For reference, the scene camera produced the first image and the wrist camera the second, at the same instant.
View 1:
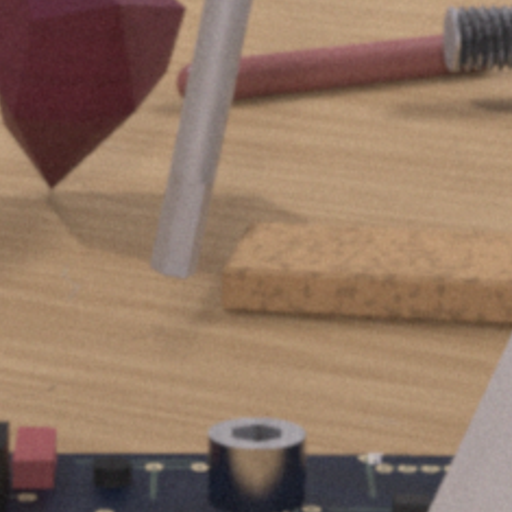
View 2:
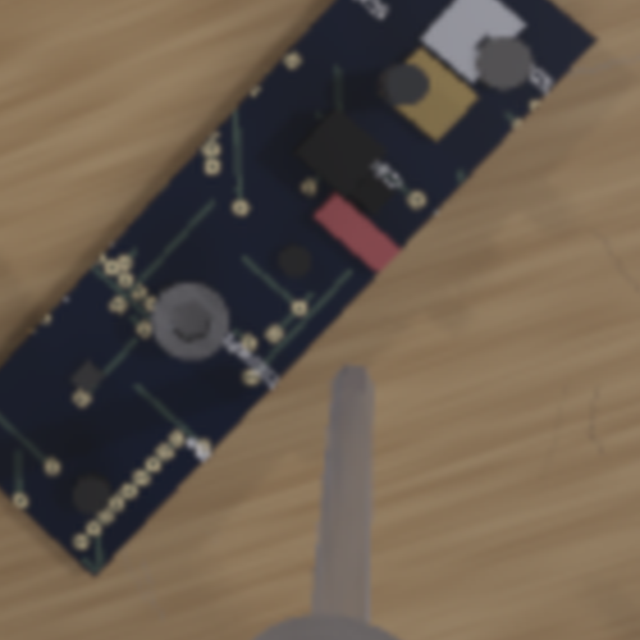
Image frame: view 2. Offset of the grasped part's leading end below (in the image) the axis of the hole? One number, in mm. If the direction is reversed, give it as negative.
5.3
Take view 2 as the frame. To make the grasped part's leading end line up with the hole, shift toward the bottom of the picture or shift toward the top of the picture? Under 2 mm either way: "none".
Up
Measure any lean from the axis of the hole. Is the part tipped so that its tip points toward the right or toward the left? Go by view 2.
Its tip points toward the right.
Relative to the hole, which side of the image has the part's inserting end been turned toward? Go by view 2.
Right
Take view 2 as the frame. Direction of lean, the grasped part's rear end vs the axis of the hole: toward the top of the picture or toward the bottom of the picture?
Down
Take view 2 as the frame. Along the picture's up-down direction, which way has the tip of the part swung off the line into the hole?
Upward
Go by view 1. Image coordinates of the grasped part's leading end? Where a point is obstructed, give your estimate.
x=172, y=273
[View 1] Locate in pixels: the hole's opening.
x=256, y=433
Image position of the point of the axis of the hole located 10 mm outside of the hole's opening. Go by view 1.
x=257, y=332
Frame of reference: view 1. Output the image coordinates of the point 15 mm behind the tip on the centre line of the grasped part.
x=201, y=128
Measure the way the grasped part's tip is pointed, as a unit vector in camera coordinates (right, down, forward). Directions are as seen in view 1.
[-0.19, 0.97, 0.18]
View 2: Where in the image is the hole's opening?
x=190, y=321
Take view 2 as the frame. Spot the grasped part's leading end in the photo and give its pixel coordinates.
x=353, y=381
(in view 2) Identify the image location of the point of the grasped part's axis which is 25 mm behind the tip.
x=349, y=455
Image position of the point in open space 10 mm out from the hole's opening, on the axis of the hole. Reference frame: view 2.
x=191, y=331
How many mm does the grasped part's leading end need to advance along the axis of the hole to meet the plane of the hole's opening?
10.9 mm
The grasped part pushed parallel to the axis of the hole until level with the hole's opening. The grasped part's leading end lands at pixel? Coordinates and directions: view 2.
x=344, y=368
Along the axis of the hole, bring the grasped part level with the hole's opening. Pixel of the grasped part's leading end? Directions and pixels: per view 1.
x=172, y=378
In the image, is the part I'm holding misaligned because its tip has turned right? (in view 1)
No
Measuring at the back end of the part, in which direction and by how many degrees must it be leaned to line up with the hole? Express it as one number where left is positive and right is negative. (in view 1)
+11°
